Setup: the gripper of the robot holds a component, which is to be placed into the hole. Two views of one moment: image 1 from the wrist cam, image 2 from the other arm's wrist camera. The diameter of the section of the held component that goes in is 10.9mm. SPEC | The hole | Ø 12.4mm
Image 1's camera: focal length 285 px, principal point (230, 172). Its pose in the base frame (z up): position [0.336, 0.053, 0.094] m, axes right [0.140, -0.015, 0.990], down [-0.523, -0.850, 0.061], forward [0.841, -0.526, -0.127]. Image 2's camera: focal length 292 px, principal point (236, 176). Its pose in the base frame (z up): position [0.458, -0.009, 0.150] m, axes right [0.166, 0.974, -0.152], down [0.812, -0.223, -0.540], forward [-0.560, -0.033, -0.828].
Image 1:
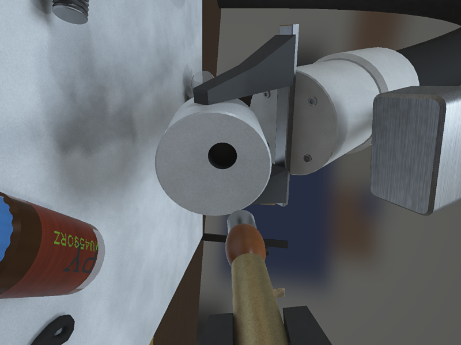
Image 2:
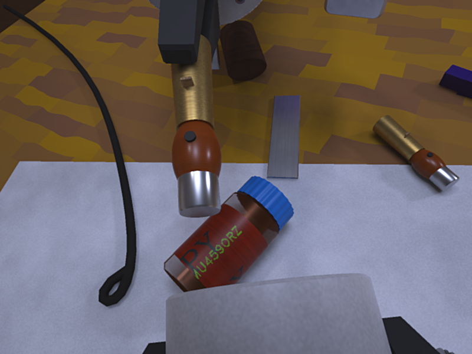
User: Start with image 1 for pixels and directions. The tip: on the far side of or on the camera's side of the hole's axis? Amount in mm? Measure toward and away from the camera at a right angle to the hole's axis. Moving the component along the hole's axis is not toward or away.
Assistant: far side, 20 mm
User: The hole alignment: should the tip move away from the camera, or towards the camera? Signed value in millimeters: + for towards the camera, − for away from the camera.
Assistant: 20
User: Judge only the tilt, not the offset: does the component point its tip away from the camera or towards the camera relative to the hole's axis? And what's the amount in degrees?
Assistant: 0°
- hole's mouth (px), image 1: (222, 156)
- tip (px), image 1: (240, 220)
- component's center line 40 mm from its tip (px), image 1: (255, 308)
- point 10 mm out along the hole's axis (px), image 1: (222, 166)
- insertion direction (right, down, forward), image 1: [-0.03, -0.45, 0.89]
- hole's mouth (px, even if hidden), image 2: (289, 284)
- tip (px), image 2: (200, 212)
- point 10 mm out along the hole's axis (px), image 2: (282, 243)
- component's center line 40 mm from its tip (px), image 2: (192, 86)
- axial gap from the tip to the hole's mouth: 19 mm
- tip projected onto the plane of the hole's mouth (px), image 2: (204, 292)
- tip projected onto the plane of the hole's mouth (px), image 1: (238, 195)
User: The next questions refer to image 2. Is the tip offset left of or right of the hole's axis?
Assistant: left
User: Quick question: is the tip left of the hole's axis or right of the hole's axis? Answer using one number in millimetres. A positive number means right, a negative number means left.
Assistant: -20
